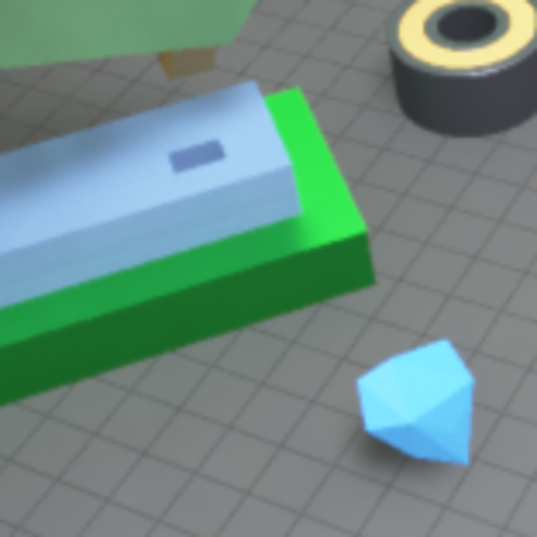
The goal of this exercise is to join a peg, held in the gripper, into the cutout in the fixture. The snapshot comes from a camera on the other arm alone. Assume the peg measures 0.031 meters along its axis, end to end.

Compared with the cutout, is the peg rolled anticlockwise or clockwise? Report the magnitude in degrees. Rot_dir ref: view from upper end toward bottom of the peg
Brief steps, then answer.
Across its bottom, its midline runs from (166, 71) to (204, 62)
Matched to the cutout, that would run from (165, 69) to (205, 65)
So it's rolled about 10° anticlockwise
=> 10° anticlockwise

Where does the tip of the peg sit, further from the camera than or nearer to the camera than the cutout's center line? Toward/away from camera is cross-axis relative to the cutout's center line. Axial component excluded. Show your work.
Bottom at (185, 67), cutout at (196, 156)
Gap along the axis ≈ 9.4 mm
Pushed straight in, it lands at (197, 112)
Its miss has a component of 41.6 px further from the camera
Scale that way ≈ 3.9 px/mm
Offset = 41.6 / 3.9 = 10.7 mm
=> further

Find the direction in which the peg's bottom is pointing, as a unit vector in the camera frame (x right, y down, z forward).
[-0.22, 0.62, 0.76]

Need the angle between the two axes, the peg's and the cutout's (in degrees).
19
